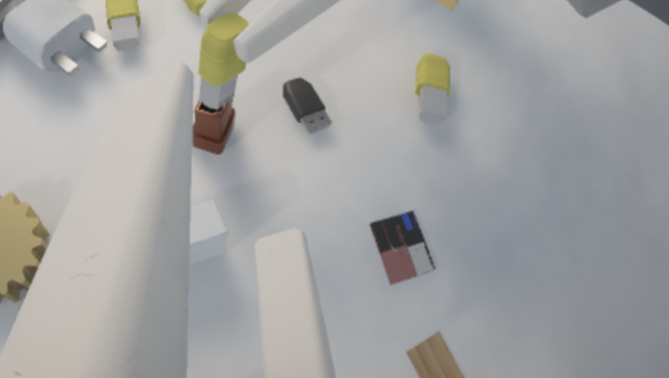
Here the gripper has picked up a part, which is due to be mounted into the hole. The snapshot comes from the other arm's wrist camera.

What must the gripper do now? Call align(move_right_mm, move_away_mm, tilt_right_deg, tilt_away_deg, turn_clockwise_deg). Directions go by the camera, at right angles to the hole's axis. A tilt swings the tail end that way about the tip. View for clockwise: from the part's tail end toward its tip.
align(-1.7, 3.4, -3, -6, -26)
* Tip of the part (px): (218, 97)
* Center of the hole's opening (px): (214, 99)
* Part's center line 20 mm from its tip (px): (222, 66)
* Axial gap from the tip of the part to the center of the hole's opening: 6.5 mm
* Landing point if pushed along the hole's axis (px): (217, 105)
